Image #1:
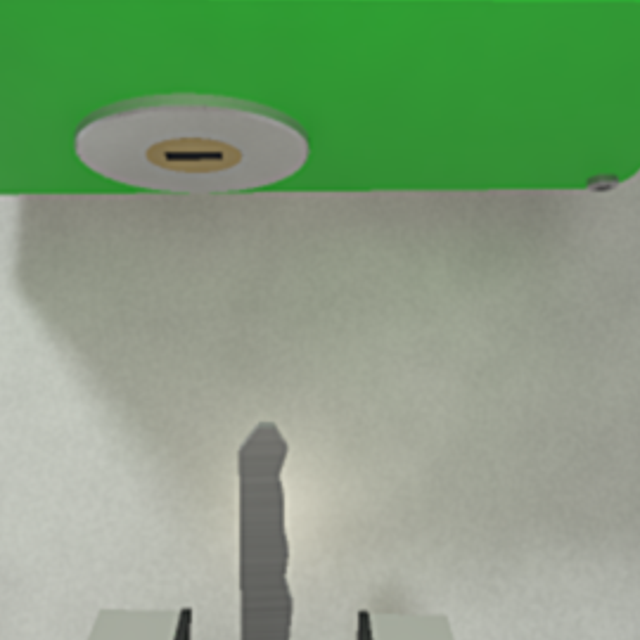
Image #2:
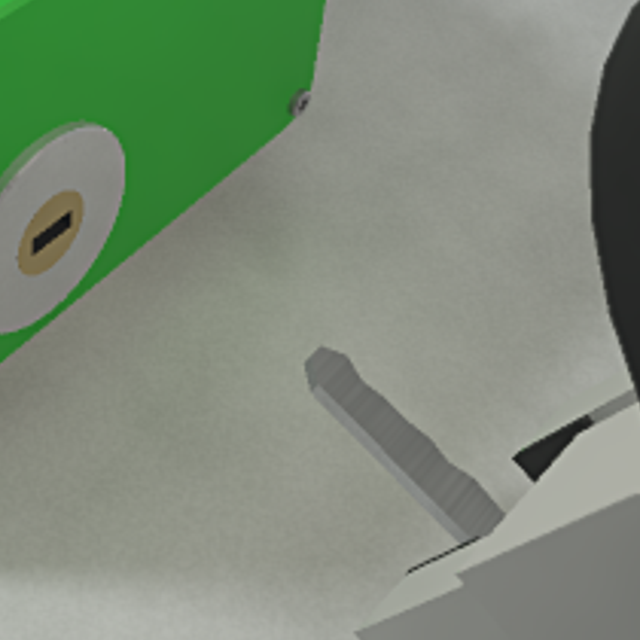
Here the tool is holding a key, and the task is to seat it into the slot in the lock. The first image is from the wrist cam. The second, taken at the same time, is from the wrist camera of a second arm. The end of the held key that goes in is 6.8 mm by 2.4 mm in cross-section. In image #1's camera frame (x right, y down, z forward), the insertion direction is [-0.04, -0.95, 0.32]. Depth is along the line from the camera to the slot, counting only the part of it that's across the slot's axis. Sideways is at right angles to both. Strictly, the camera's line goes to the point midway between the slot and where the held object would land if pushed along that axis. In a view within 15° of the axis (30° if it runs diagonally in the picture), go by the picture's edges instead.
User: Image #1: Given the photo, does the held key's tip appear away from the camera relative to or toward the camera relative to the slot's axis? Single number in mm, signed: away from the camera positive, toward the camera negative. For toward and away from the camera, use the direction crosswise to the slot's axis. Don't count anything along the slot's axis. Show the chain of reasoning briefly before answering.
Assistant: Image #1: leading end at (265, 425), slot at (194, 156)
Image #2: leading end at (312, 354), slot at (51, 233)
Let g be the gap along the axis, d the offset away from image #1's camera, and s the offset to the right in image #1
s ≈ 9.4 mm
In image #1 it looks 33.8 mm out along the axis: 0.93 g + 0.36 d - 0.01 s = 33.8
In image #2 it looks -5.2 mm across the axis (down is positive): 0.63 d - 0.77 s = -5.2
Solving: g = 35.2 mm, d = 3.2 mm
Answer: 3.2
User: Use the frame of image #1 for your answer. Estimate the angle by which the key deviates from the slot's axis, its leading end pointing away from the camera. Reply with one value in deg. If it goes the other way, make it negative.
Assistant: -22
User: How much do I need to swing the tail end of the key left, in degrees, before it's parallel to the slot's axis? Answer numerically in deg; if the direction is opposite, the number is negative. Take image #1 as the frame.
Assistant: 1
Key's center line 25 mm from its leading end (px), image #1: (267, 617)
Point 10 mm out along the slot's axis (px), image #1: (192, 227)
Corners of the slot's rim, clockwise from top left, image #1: (164, 151), (222, 151), (223, 160), (166, 160)
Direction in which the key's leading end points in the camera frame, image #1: [0.00, -1.00, -0.05]
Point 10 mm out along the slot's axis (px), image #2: (109, 271)
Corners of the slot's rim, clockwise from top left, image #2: (31, 239), (70, 209), (70, 226), (31, 256)
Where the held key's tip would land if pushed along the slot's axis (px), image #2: (97, 217)
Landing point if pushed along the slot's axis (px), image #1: (263, 165)
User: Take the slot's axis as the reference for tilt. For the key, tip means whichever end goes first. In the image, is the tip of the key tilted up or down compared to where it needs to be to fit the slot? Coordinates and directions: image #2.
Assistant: up
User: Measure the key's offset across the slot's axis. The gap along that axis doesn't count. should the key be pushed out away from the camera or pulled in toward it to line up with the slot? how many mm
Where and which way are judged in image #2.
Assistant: pulled in toward the camera, 8.6 mm
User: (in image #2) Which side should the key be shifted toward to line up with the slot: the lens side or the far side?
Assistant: the lens side
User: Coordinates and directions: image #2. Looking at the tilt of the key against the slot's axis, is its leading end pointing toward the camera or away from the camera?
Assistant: Toward
